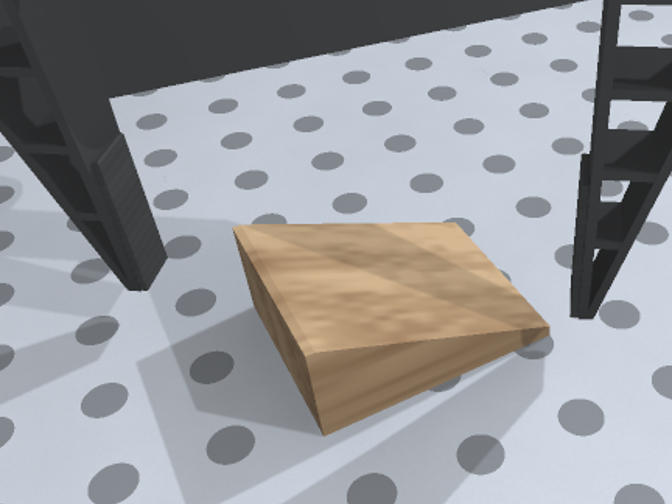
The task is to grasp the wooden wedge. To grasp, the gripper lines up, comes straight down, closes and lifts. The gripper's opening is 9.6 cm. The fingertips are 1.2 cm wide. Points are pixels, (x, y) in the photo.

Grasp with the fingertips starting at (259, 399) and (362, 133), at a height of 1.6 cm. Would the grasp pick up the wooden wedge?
No.
